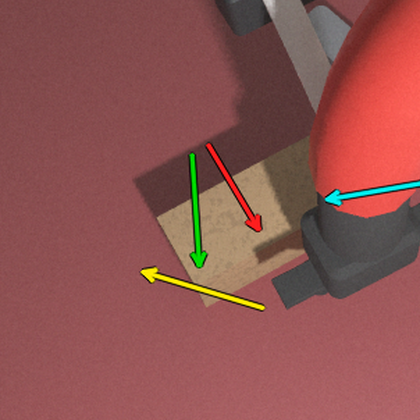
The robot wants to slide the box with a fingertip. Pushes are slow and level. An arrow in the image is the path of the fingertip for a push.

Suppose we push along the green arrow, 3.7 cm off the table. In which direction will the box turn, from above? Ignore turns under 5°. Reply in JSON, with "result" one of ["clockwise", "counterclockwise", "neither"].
{"result": "counterclockwise"}
